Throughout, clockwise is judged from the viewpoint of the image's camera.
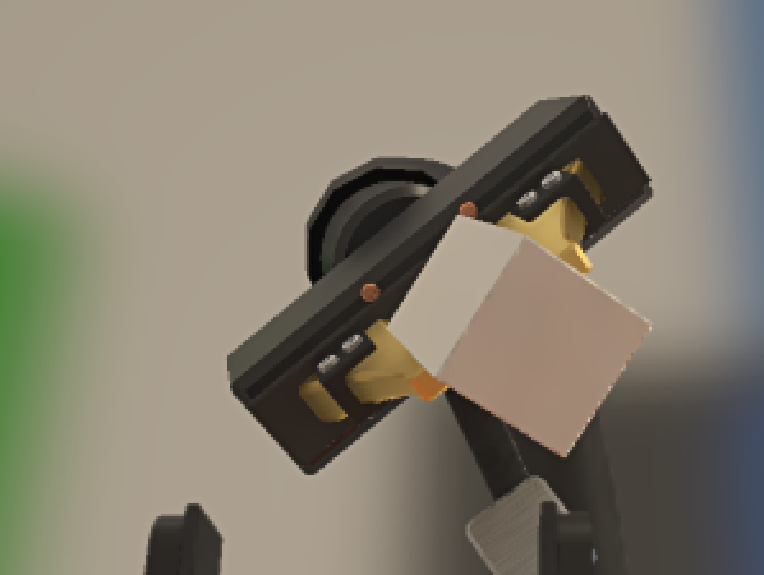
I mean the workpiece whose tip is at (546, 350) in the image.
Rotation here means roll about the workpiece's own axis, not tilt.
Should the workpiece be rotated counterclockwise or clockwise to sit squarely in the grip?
Clockwise
